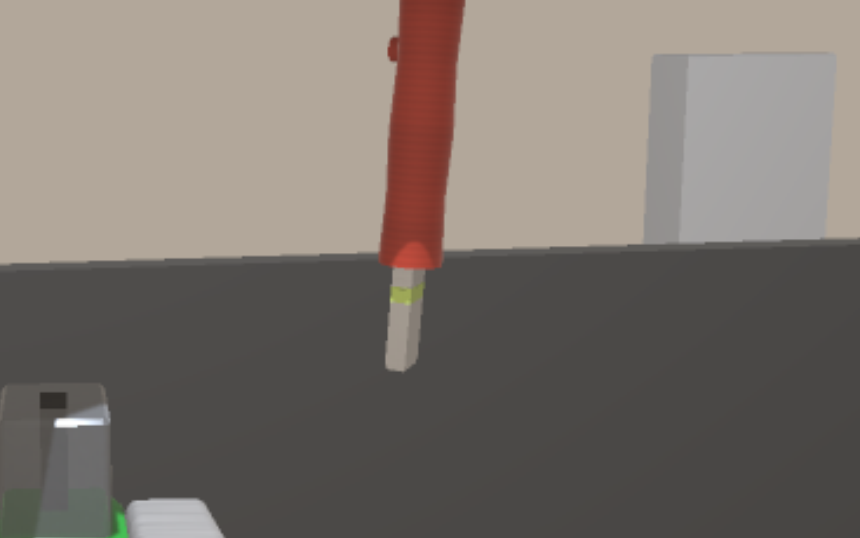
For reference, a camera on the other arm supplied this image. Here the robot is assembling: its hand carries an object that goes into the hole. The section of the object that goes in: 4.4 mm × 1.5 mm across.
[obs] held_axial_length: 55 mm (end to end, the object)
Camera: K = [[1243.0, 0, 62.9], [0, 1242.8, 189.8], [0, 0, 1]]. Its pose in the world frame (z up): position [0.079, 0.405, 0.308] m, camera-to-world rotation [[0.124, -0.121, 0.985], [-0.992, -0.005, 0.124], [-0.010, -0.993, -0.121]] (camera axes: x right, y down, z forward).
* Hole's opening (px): (53, 400)

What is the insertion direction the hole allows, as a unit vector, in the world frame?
[-0.02, 0.00, -1.00]
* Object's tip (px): (401, 365)
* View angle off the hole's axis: 75 degrees

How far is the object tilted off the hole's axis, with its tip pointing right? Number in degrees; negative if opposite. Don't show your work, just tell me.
-4

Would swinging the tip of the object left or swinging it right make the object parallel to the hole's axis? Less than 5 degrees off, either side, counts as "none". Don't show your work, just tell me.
none

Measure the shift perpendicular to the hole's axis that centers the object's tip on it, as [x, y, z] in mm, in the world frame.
[-2.5, 27.4, -0.1]
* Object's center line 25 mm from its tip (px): (428, 48)
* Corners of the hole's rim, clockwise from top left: (40, 392), (66, 392), (67, 408), (39, 409)

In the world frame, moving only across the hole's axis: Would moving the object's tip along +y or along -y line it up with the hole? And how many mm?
+y, 27 mm
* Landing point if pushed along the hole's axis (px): (400, 399)

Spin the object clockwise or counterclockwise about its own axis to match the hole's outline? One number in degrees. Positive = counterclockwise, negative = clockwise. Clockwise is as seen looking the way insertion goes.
29

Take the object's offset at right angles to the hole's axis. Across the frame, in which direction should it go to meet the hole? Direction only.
left

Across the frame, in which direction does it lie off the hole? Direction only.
right
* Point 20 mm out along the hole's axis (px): (50, 151)

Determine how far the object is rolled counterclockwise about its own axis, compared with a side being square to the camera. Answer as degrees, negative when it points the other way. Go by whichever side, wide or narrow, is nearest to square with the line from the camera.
-12
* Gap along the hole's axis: 3 mm
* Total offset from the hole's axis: 28 mm
